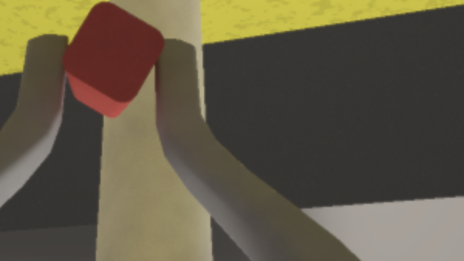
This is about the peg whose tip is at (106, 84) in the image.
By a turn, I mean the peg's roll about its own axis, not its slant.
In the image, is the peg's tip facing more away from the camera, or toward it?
away
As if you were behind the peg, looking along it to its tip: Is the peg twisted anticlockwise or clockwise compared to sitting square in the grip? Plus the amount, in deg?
28° clockwise
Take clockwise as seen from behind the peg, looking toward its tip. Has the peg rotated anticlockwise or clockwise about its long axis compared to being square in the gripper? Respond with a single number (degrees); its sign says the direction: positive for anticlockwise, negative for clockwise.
-28
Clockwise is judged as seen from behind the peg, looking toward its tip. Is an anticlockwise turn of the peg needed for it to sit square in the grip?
yes
